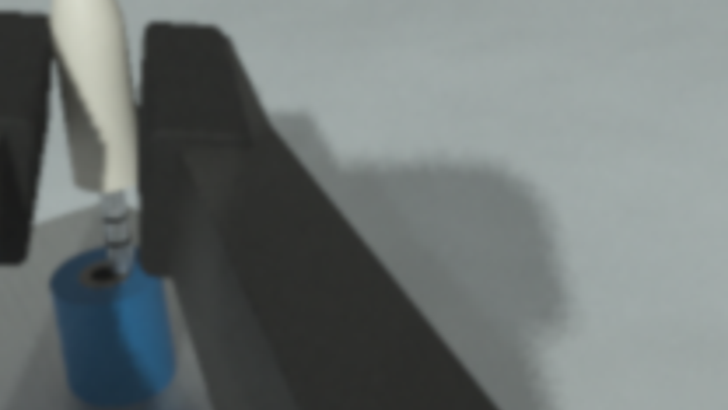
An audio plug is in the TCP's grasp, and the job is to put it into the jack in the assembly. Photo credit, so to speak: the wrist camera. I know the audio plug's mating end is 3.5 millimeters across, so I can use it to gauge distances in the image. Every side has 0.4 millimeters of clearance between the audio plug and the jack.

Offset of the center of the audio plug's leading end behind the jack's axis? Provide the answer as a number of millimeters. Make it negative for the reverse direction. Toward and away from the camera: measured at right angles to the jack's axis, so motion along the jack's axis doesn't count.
-0.2
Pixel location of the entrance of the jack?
(104, 273)
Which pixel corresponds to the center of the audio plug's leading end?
(122, 270)
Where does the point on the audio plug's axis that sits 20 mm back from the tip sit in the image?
(103, 134)
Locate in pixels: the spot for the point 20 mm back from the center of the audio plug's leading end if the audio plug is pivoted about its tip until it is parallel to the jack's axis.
(99, 135)
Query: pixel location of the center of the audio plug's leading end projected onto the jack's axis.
(104, 272)
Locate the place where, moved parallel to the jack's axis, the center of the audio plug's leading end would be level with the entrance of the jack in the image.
(122, 271)
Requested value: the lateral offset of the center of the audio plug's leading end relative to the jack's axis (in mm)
2.5
